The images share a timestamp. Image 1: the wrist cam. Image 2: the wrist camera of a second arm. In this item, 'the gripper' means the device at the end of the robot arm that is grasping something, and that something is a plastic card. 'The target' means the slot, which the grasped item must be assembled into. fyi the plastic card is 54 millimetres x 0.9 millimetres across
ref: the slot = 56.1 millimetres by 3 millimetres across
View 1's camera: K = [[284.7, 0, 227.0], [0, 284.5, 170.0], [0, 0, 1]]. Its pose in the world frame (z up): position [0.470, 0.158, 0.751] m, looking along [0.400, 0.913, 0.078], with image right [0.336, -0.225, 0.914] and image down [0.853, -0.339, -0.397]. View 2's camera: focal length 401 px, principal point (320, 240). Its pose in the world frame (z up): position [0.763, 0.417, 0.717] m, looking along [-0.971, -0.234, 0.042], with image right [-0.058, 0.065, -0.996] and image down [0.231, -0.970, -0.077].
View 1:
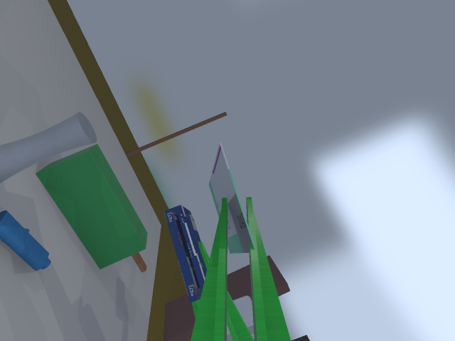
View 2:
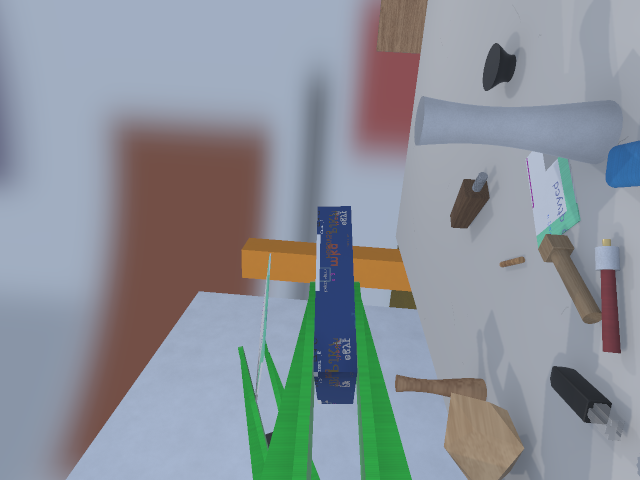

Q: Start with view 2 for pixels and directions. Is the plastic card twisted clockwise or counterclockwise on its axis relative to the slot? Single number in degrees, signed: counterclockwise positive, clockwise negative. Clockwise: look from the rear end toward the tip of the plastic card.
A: -2

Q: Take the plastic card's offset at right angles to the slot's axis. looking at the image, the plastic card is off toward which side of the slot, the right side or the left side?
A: the left side

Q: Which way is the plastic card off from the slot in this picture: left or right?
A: left

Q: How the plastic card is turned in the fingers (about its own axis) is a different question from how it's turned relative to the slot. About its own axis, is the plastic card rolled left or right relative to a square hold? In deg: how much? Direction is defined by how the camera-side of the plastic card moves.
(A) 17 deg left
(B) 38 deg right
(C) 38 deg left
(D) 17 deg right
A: A

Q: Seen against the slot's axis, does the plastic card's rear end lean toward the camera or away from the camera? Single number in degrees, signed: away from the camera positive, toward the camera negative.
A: -2

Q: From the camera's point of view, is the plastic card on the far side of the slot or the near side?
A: The far side

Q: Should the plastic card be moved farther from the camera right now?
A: No
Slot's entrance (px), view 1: (186, 250)
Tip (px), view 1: (219, 217)
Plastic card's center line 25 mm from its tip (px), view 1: (223, 213)
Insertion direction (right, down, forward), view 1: [0.09, 0.29, 0.95]
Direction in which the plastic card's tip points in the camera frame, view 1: [-0.12, 0.28, 0.95]
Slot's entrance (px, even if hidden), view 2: (332, 322)
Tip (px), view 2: (267, 297)
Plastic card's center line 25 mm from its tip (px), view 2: (264, 322)
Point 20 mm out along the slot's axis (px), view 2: (332, 339)
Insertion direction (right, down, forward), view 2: [-0.03, -0.58, -0.81]
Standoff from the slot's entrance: 2.2 mm
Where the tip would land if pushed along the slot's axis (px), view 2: (266, 295)
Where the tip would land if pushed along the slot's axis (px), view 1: (219, 218)

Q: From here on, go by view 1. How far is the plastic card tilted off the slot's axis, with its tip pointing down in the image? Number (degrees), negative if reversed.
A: 0

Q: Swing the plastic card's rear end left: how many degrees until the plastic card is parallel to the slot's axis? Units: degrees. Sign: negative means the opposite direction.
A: 12

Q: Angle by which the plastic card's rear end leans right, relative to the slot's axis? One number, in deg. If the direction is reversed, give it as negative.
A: 12

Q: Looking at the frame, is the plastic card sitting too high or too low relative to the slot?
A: Too high

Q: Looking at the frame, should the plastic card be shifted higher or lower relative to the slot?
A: Lower
